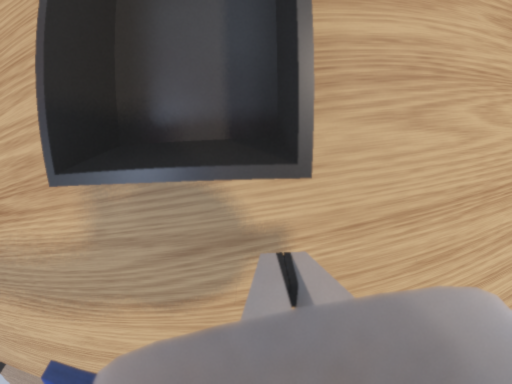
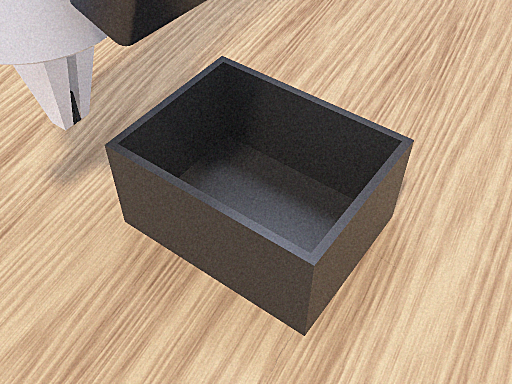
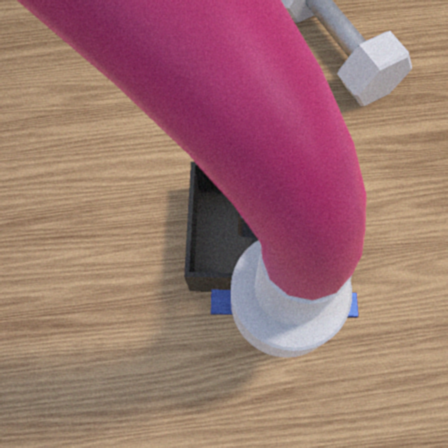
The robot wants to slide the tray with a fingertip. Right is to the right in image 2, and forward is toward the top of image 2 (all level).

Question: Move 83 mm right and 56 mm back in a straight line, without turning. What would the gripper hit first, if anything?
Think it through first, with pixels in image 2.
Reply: Path of the gripper's tip: [71, 119] to [243, 207]
Height above the table: 49 mm to 49 mm
After 25 mm, a finger hits the tray at [110, 140].
Answer: The tray
